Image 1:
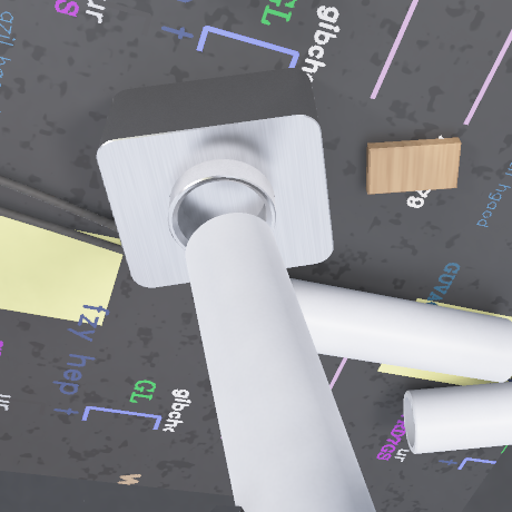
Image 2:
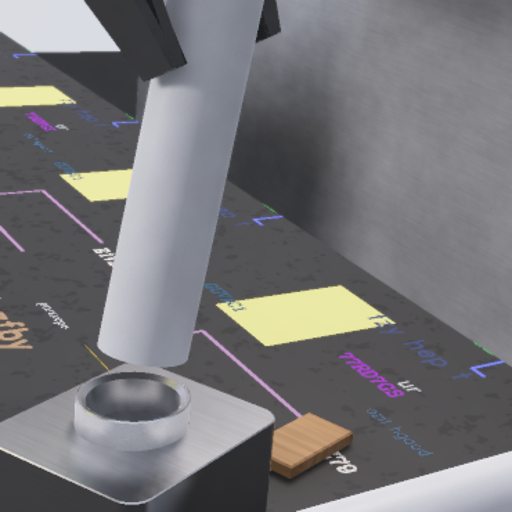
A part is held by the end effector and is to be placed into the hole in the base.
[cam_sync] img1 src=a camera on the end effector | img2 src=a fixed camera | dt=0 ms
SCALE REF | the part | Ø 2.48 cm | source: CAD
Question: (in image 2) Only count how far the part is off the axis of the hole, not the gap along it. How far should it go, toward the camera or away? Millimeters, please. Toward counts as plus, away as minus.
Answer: +1.6 mm

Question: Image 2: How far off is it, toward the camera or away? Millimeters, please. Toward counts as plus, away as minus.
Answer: -1.6 mm

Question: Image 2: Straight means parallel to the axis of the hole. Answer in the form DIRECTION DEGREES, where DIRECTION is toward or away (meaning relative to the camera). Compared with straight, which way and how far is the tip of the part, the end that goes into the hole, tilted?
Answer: toward 7

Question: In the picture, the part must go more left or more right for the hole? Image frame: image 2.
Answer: More left

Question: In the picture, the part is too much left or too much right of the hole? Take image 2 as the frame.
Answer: Too much right

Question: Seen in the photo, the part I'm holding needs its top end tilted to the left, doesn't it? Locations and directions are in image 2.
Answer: Yes

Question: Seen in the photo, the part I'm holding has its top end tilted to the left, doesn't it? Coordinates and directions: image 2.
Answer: No

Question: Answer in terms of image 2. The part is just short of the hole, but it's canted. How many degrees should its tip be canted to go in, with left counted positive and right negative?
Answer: -8°
